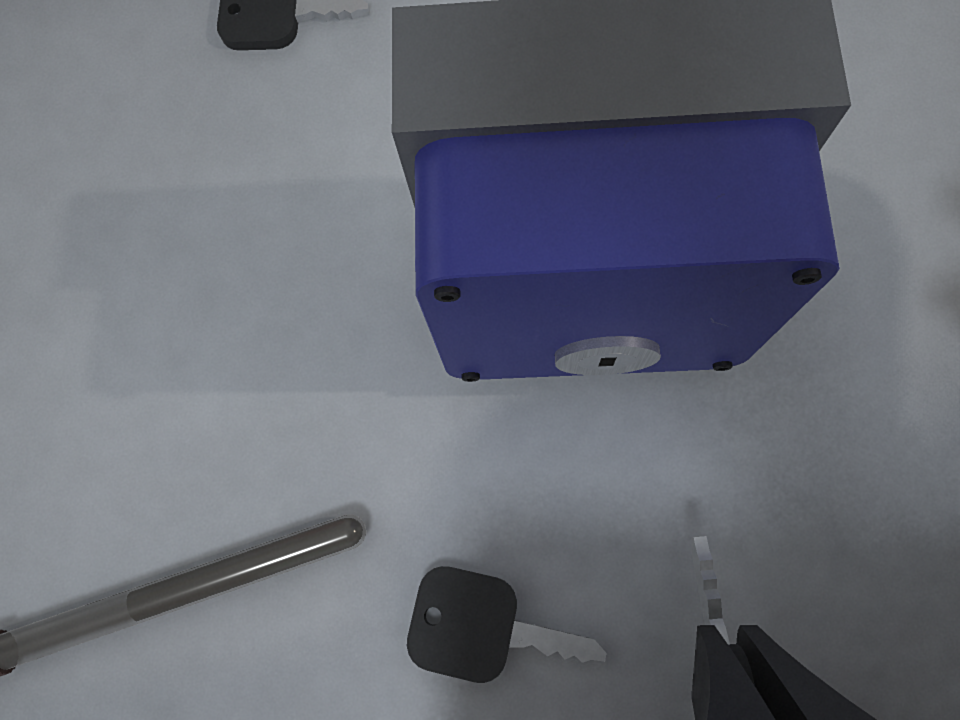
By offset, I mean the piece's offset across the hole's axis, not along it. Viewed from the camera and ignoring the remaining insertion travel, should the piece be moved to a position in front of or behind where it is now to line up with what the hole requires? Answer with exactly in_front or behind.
in_front
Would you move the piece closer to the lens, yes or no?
Yes
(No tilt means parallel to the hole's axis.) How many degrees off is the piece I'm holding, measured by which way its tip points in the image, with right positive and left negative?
-5°
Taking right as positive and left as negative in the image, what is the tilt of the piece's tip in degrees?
-5°
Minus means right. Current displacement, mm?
-15.4 mm
